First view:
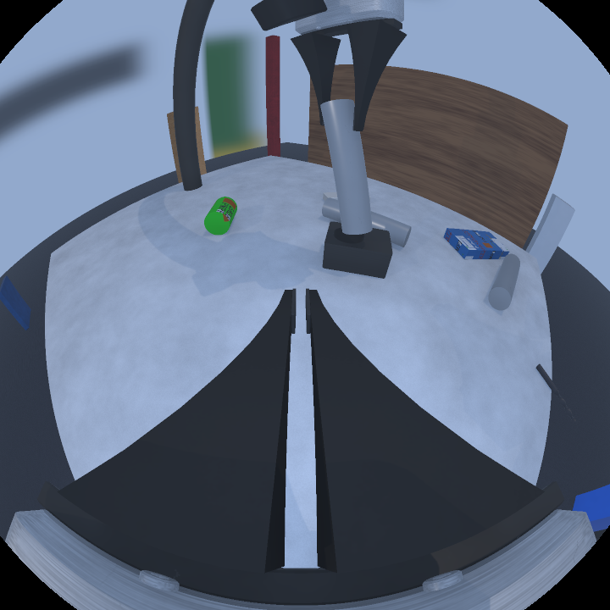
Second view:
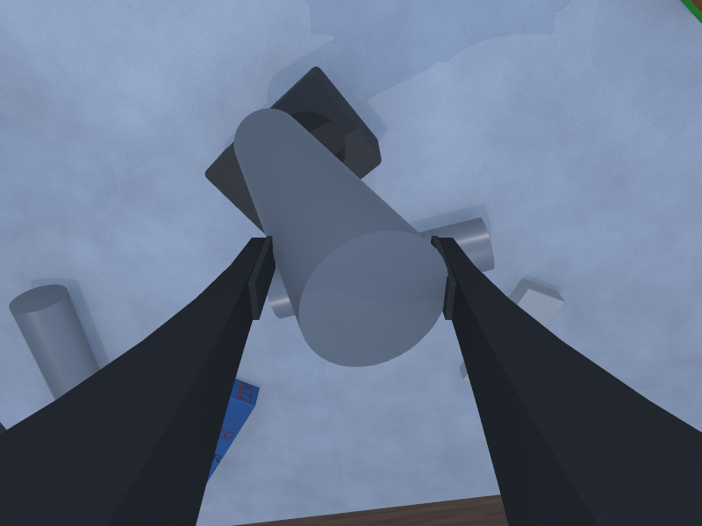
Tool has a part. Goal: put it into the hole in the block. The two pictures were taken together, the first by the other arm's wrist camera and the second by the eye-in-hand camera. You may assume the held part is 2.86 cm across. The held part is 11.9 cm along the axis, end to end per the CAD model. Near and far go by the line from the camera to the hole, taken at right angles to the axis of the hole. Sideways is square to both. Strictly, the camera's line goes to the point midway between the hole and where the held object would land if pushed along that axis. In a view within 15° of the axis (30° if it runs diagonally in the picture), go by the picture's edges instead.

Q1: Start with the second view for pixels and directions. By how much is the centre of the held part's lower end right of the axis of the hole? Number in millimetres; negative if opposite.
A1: -15.1
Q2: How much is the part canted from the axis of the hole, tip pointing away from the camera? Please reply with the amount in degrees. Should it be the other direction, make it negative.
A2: +9
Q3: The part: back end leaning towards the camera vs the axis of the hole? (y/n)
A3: Yes
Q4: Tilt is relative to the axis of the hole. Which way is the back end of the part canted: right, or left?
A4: It's canted right.
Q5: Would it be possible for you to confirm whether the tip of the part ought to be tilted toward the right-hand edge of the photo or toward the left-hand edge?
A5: It ought to be tilted toward the right-hand edge.
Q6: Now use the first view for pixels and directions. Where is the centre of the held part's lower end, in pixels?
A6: (357, 229)
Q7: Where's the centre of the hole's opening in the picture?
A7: (349, 234)
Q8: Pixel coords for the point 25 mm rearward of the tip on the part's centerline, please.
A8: (354, 204)
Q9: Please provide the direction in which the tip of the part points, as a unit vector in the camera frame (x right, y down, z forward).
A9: [0.19, 0.83, 0.52]
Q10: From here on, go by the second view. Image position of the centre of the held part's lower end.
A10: (270, 145)
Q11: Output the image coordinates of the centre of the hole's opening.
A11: (308, 149)
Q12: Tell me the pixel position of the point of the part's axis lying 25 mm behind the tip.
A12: (281, 162)
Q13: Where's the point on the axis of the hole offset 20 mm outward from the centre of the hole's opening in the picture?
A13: (304, 163)
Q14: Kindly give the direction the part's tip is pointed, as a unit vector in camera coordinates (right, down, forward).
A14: [-0.32, -0.45, 0.84]
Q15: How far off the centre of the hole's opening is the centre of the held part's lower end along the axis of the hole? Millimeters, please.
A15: 14.5 mm
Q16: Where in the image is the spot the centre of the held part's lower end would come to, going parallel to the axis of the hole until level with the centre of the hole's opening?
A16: (275, 136)
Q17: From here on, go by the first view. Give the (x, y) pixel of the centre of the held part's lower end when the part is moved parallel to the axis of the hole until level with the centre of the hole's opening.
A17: (355, 242)
